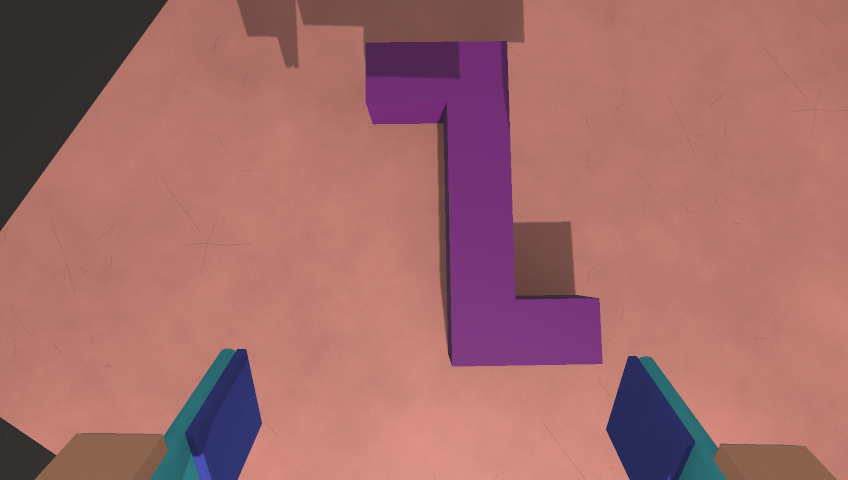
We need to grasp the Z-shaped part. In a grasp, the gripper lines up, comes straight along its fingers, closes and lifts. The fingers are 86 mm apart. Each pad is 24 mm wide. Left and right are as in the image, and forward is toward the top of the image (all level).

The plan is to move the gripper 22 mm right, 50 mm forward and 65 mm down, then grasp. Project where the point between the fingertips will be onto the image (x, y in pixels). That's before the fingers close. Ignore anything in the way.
[484, 218]

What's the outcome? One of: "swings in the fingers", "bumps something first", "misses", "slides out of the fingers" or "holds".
misses
